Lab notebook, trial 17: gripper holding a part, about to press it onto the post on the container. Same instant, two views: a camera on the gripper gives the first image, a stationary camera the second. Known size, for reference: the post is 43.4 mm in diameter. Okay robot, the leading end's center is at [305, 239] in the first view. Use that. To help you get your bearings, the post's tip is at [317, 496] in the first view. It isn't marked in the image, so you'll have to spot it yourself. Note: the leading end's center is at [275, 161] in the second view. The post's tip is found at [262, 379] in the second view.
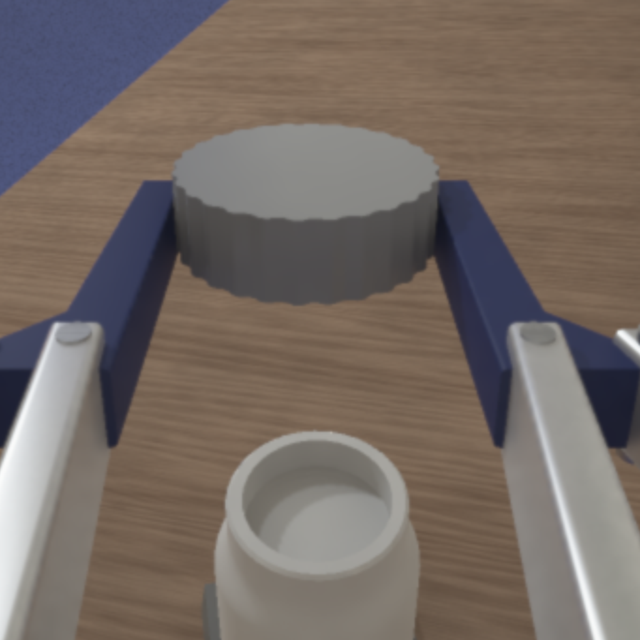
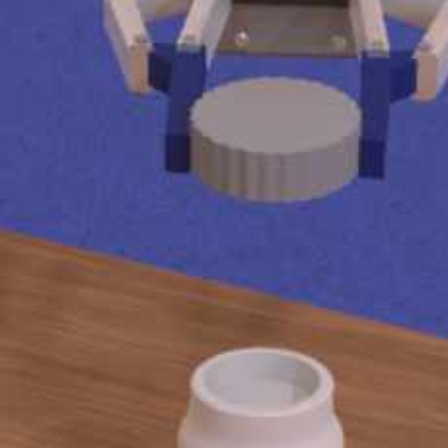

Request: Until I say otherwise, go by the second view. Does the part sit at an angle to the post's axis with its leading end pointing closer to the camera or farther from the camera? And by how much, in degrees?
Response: 6° farther

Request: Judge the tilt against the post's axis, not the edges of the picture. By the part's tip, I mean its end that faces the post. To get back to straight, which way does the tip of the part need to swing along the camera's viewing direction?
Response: Toward the camera
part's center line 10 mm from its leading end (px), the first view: [305, 192]
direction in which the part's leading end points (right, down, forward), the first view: [0.00, 0.92, 0.39]
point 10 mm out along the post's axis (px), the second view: [263, 349]
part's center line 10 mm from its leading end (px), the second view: [275, 131]
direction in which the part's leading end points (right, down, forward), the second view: [-0.03, 0.91, 0.41]
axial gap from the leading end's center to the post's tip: 71.2 mm
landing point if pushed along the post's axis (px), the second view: [269, 379]
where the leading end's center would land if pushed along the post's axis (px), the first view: [307, 495]
